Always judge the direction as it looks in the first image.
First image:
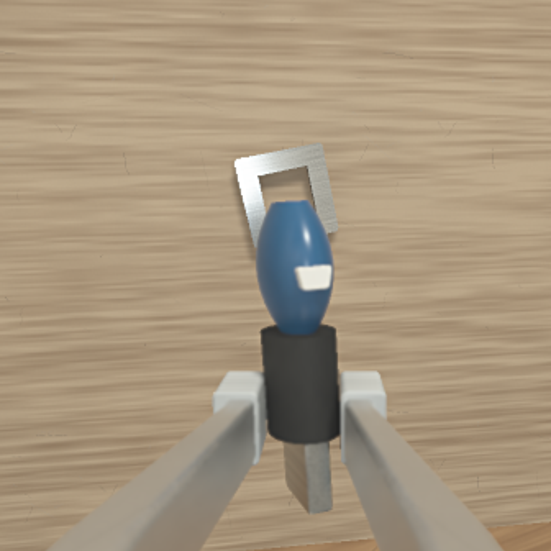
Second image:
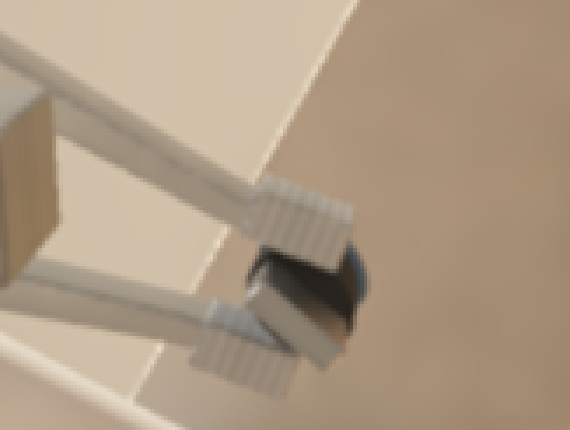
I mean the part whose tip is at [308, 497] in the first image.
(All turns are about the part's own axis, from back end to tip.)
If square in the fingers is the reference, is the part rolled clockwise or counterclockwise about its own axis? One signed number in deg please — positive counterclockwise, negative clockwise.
20
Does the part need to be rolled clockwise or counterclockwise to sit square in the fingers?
clockwise
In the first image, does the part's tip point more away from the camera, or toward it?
away
